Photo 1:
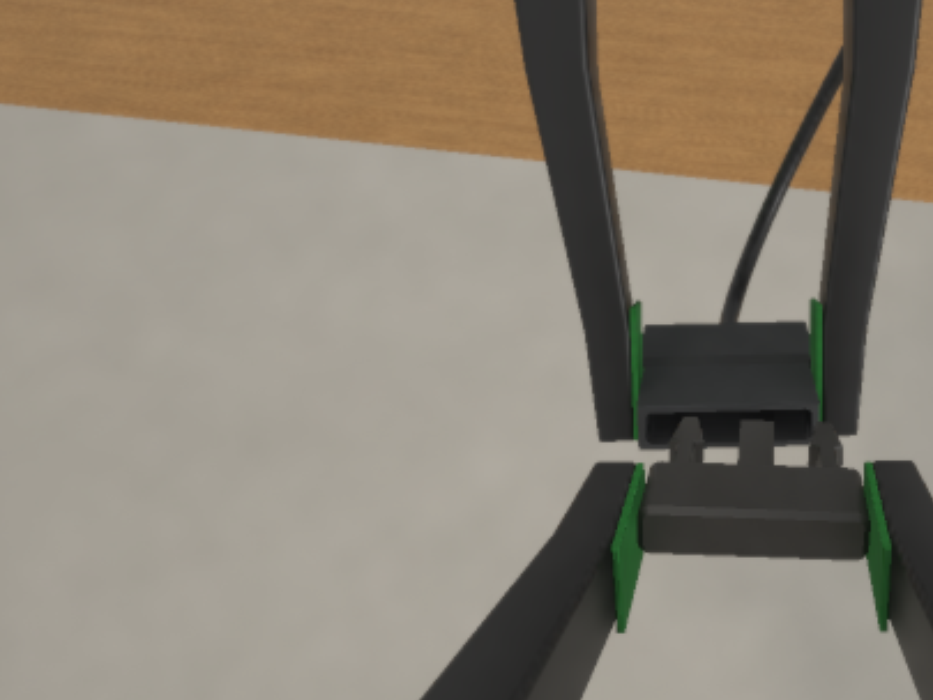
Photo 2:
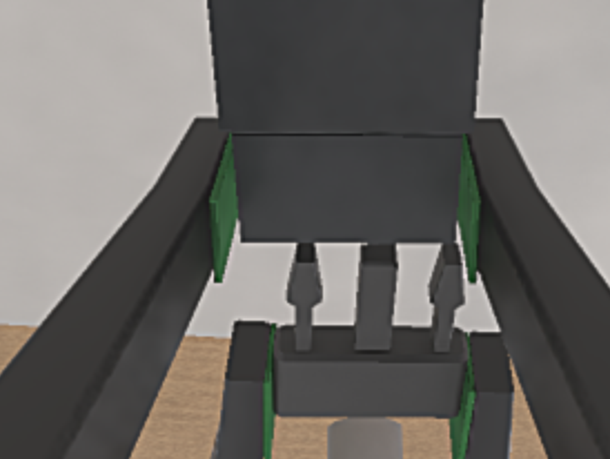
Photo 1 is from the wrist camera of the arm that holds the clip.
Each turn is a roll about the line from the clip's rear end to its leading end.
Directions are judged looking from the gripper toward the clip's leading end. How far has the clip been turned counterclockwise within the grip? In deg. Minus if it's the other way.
-3
